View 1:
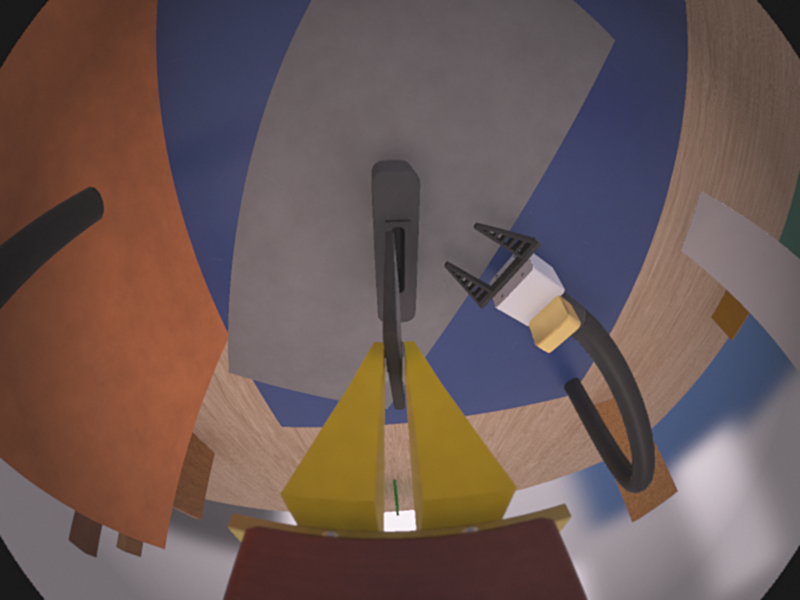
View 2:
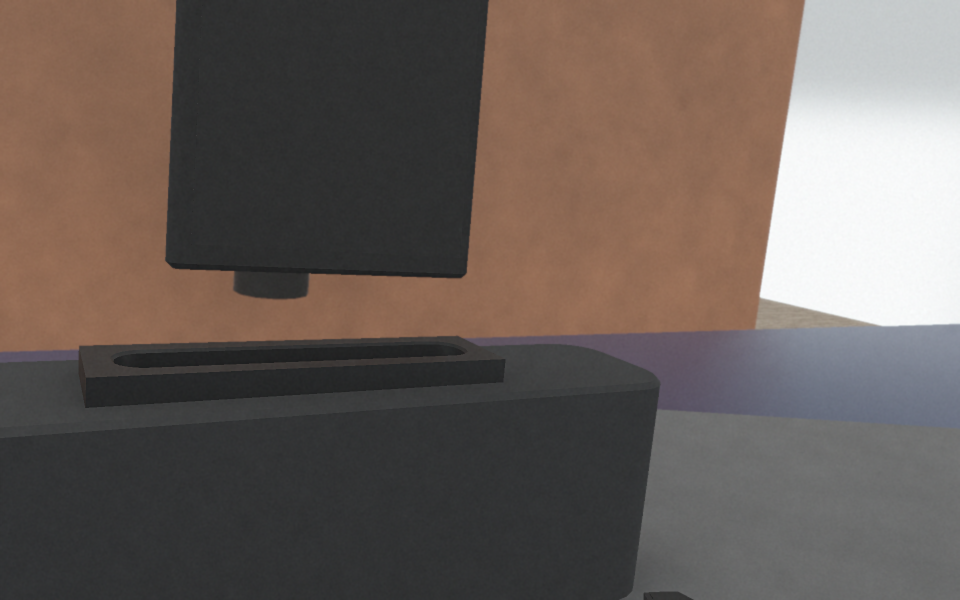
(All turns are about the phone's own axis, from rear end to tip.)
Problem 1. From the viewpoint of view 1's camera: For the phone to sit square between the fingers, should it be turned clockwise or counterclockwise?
Clockwise
